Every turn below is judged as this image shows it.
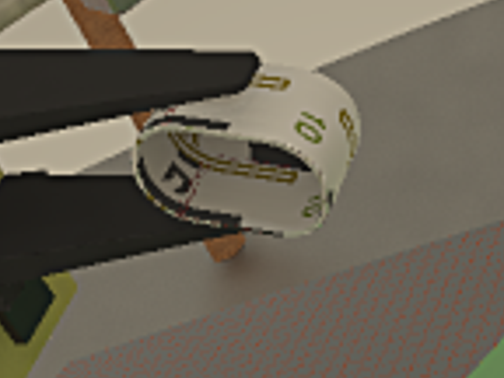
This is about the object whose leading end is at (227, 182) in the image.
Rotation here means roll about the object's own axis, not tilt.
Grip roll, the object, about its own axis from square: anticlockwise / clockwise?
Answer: clockwise
